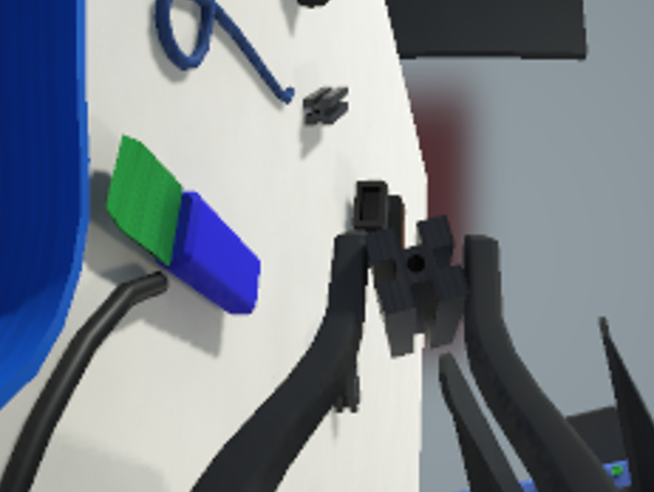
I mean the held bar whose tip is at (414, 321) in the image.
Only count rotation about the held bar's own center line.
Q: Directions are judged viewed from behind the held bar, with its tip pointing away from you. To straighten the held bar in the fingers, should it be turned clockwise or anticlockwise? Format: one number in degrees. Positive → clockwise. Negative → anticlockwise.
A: 16
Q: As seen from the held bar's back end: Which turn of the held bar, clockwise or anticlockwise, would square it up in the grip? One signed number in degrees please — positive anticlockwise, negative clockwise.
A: -16
